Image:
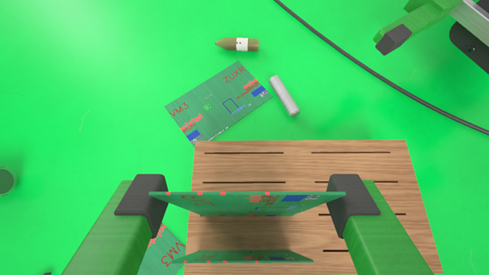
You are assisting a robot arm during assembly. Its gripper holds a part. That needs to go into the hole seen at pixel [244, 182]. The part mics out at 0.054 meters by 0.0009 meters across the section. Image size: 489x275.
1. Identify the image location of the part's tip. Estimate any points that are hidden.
[247, 215]
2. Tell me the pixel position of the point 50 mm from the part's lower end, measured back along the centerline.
[247, 207]
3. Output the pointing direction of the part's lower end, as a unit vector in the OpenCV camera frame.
[0.00, 0.38, 0.92]
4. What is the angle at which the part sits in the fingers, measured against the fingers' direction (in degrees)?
55°
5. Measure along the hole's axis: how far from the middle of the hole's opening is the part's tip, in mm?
Unclear from nearly end-on: about 0 to 6 mm. A look from the side would settle it.
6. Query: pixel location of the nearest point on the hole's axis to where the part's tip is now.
[244, 182]
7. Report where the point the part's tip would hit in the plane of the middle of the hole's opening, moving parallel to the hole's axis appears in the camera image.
[247, 215]
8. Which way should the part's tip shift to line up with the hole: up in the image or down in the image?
up
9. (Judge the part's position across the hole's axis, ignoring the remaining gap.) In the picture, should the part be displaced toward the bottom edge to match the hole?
No
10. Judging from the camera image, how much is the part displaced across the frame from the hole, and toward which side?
2 mm toward the right
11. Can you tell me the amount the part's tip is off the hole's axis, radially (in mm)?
21 mm
